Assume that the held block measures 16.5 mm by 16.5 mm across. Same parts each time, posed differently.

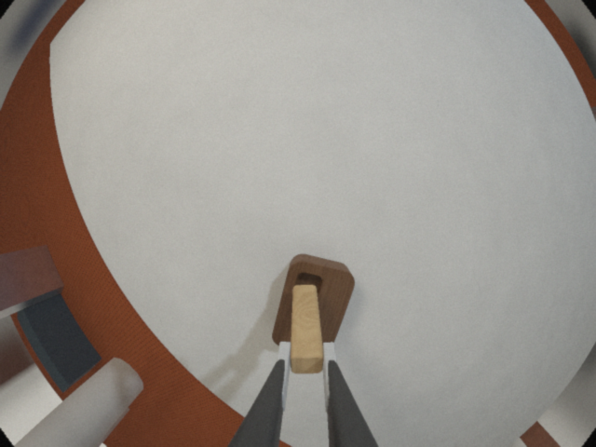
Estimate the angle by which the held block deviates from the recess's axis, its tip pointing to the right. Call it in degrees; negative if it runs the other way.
-1.5
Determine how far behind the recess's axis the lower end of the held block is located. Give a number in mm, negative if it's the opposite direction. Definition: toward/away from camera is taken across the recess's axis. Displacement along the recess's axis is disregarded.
2
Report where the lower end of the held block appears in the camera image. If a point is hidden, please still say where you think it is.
x=304, y=293
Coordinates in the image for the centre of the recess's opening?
x=308, y=286
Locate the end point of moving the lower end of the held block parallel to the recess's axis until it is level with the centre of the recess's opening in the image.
x=304, y=288

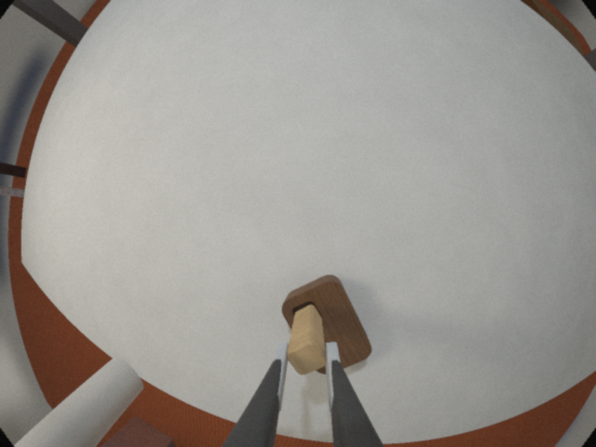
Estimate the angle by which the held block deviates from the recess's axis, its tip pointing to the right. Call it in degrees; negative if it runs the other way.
-2.6
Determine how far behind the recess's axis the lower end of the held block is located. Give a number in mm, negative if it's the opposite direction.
-3
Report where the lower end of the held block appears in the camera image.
x=308, y=317
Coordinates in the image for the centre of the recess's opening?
x=306, y=315
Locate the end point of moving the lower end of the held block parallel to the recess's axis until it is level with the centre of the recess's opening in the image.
x=309, y=312

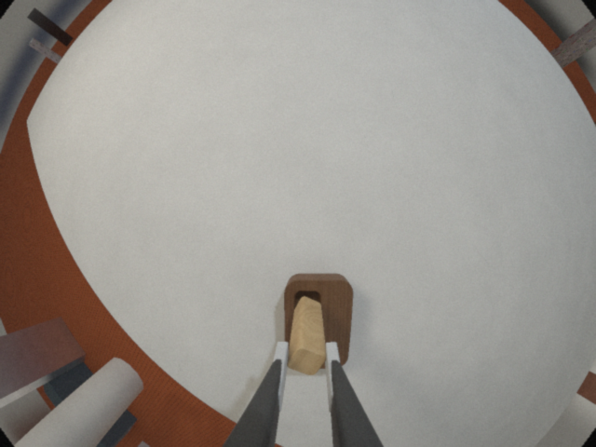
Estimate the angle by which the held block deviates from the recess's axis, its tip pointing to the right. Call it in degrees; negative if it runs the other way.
0.1
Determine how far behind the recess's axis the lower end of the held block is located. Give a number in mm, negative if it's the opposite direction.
2
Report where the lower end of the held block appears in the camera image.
x=307, y=308
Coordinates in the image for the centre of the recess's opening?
x=307, y=303
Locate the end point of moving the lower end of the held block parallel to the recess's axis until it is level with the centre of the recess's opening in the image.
x=307, y=305

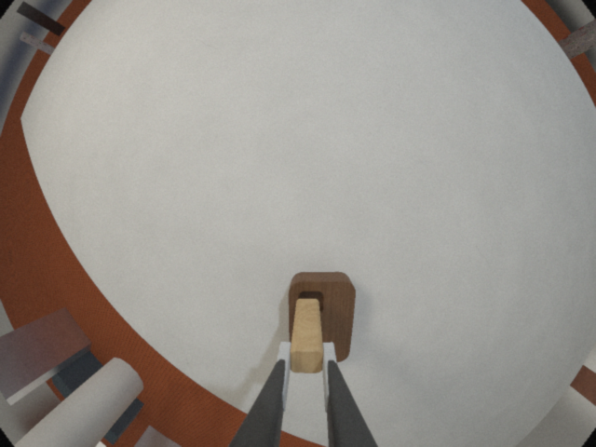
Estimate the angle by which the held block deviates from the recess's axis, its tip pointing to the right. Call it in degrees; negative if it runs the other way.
0.0
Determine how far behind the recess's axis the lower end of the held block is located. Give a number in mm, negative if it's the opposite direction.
0
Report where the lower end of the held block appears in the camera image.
x=307, y=308
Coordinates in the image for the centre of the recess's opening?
x=311, y=303
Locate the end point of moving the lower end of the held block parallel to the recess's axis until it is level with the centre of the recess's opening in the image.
x=307, y=302

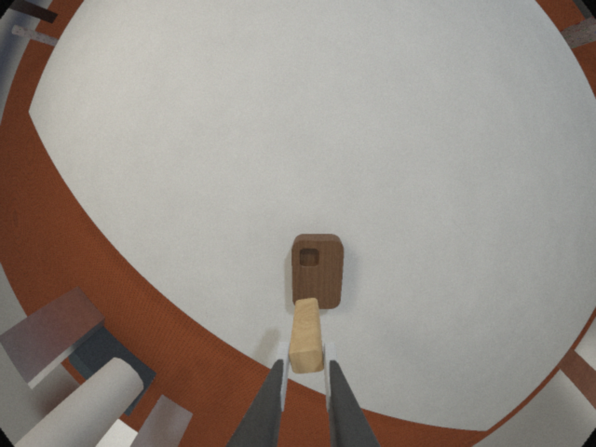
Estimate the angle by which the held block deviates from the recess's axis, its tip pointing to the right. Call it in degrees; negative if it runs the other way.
-0.9
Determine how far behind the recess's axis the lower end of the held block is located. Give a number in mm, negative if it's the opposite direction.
13
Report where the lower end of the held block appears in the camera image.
x=307, y=308
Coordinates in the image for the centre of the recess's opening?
x=309, y=257
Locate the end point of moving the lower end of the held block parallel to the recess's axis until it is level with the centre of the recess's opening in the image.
x=309, y=269

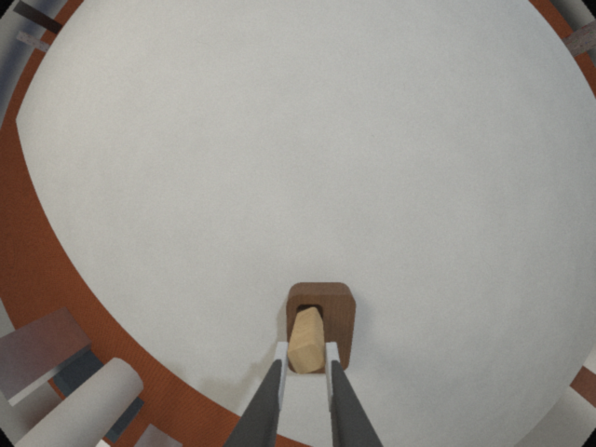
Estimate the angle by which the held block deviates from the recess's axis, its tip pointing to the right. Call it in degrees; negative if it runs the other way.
1.6
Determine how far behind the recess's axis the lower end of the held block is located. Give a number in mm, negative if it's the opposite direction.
2
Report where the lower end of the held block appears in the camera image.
x=309, y=318
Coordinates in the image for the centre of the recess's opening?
x=309, y=315
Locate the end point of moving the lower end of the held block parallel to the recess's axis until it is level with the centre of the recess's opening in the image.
x=309, y=317

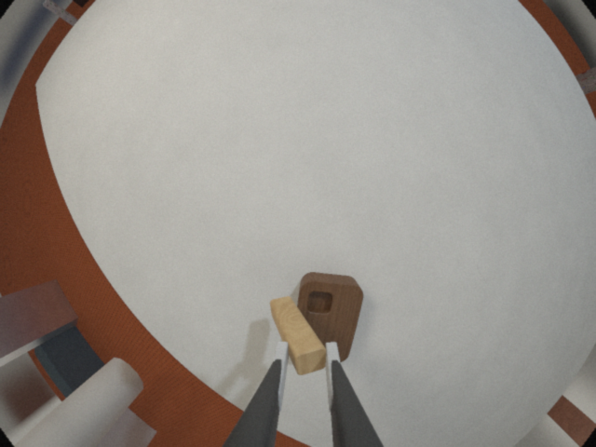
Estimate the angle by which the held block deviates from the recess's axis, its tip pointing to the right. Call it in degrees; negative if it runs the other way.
-20.4
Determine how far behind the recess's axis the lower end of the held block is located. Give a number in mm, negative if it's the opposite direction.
-3
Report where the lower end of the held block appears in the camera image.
x=281, y=306
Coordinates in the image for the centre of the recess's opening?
x=320, y=303
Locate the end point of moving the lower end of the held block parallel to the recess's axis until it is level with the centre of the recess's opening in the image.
x=284, y=297

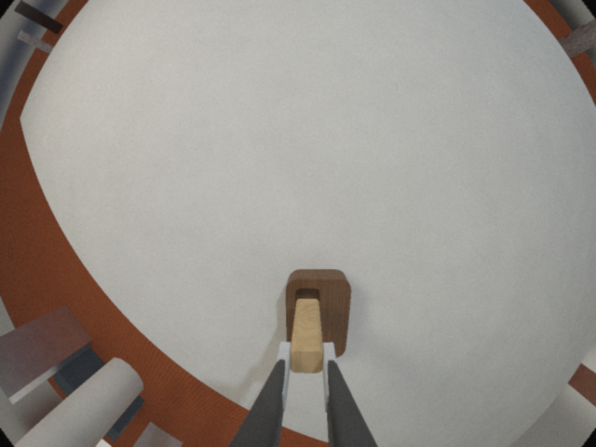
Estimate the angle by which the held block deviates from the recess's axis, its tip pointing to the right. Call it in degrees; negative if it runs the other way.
0.0
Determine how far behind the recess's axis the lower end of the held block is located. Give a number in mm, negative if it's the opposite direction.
0
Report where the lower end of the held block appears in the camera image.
x=307, y=308
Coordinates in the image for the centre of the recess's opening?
x=307, y=300
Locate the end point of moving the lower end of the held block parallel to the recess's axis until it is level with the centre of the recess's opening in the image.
x=307, y=300
